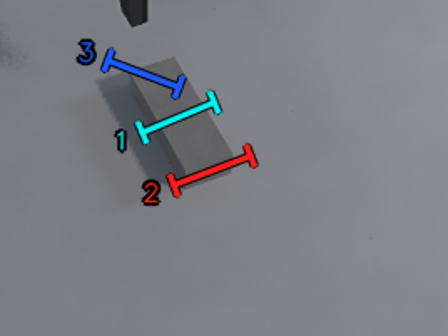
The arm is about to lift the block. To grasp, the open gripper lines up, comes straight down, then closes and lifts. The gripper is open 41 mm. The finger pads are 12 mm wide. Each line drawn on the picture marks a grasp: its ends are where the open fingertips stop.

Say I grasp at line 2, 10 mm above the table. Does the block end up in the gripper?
Yes.
